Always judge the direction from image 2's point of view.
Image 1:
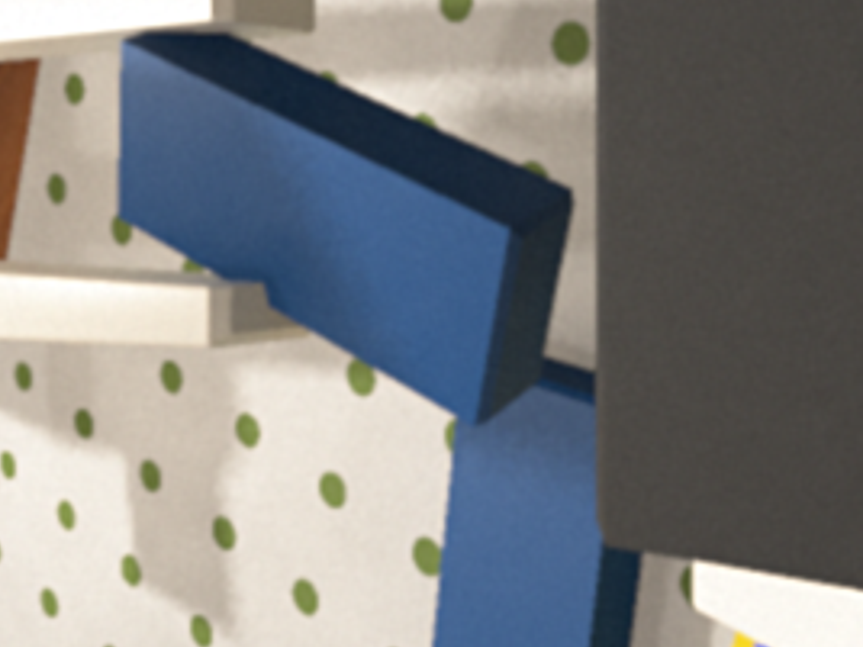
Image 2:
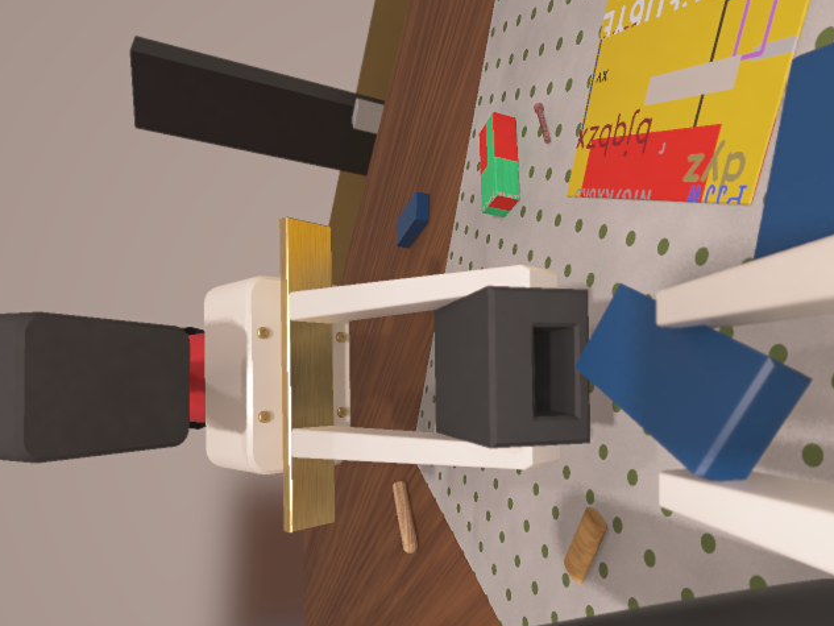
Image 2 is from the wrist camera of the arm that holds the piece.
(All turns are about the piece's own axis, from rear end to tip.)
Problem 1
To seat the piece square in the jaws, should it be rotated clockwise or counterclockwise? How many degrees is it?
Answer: 21.8° counterclockwise

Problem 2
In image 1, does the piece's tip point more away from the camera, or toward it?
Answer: toward

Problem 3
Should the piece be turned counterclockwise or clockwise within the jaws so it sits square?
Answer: counterclockwise
